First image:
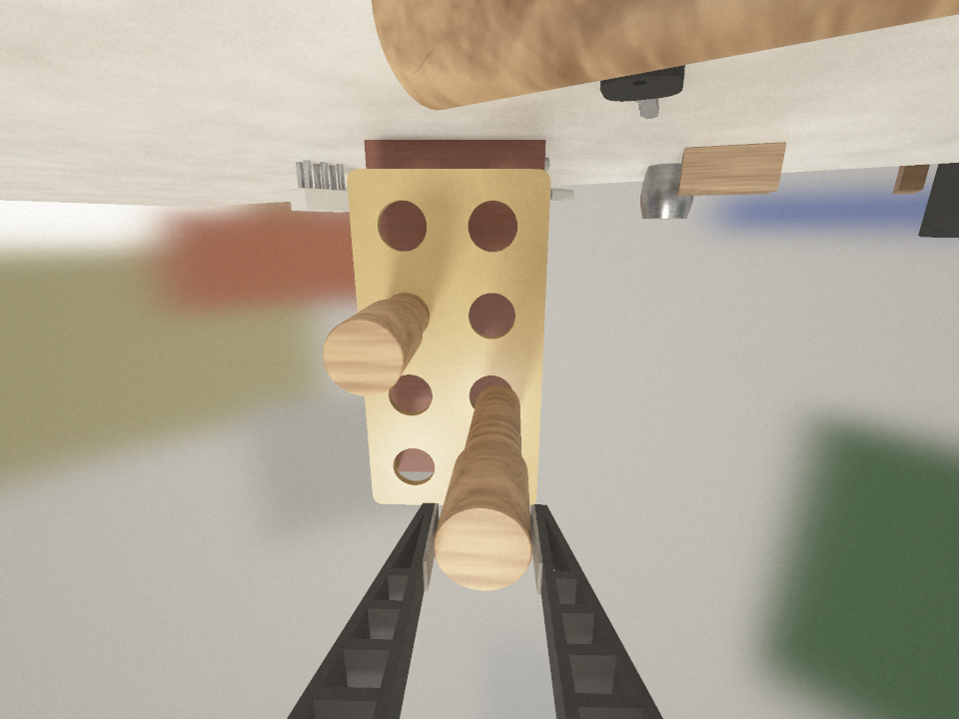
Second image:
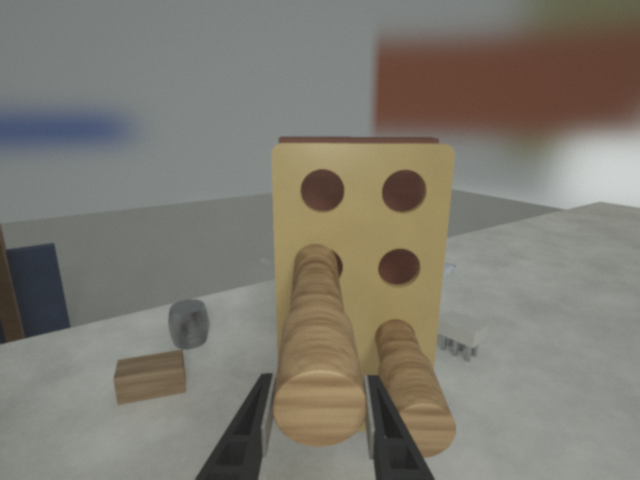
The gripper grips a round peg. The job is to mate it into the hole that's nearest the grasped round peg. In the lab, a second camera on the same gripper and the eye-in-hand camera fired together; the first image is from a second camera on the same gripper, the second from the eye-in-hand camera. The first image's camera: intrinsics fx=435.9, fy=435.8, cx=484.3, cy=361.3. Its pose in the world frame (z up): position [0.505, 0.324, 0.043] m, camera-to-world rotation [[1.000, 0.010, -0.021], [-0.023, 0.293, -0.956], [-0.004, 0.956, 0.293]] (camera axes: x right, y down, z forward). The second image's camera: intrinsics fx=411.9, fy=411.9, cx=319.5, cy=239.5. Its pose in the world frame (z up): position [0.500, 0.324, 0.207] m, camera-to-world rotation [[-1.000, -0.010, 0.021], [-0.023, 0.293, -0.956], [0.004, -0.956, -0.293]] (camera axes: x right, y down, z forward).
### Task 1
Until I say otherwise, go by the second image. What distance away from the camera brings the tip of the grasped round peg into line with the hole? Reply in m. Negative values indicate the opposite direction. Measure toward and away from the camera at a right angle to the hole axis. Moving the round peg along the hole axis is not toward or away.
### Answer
+0.0034

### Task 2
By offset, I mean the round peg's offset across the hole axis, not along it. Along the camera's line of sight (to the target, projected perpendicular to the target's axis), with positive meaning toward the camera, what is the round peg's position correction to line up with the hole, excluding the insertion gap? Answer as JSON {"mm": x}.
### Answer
{"mm": -3.4}

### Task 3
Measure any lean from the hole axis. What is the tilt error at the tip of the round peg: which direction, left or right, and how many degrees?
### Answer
Left, 3°

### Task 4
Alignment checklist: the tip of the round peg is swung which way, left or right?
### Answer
left

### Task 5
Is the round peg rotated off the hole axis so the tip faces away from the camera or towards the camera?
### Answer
Towards

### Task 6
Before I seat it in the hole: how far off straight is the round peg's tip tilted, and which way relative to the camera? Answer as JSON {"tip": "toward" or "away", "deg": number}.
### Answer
{"tip": "toward", "deg": 2}

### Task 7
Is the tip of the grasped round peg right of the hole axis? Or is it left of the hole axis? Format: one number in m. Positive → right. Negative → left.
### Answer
-0.0038

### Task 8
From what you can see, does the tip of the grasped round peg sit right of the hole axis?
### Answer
No
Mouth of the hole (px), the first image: [491, 396]
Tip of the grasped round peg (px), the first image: [498, 405]
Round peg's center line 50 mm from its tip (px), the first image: [493, 450]
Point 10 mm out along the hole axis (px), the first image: [491, 403]
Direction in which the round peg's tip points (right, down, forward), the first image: [0.07, -0.26, 0.96]
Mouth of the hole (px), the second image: [322, 267]
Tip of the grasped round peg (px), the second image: [315, 263]
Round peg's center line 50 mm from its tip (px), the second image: [316, 309]
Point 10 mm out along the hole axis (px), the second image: [321, 274]
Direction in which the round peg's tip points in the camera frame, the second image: [-0.02, -0.33, 0.94]
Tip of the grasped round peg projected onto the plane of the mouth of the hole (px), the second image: [315, 261]
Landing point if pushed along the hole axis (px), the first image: [498, 403]
